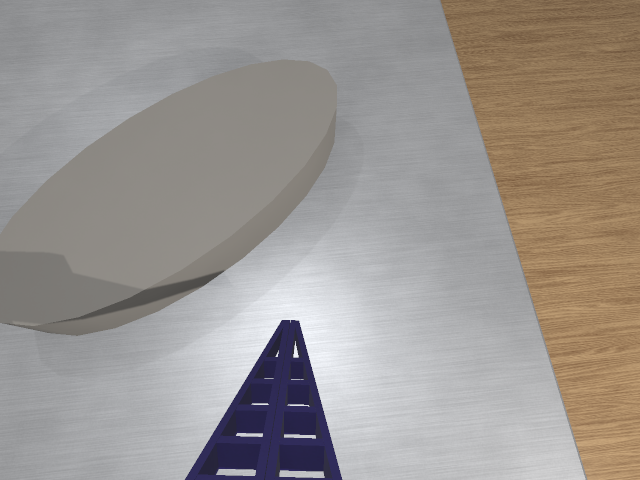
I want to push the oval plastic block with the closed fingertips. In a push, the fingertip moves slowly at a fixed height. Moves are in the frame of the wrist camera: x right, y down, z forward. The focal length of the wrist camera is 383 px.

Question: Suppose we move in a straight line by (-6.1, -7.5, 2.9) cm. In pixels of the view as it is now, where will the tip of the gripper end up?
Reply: (175, 169)

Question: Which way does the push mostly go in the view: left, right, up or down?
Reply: up

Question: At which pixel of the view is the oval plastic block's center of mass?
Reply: (186, 189)

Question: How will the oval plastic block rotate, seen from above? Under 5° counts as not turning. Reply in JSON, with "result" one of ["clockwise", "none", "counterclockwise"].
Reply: {"result": "none"}
